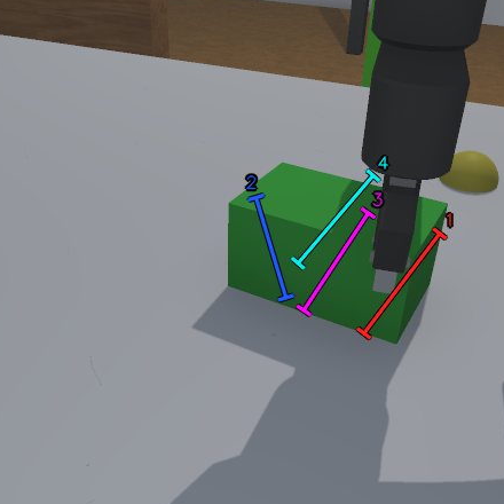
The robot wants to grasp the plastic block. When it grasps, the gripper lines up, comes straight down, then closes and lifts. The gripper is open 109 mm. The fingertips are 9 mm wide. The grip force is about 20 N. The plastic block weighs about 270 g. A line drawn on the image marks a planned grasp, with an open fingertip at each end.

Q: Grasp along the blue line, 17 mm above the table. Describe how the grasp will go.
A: It slips out as the fingers close.
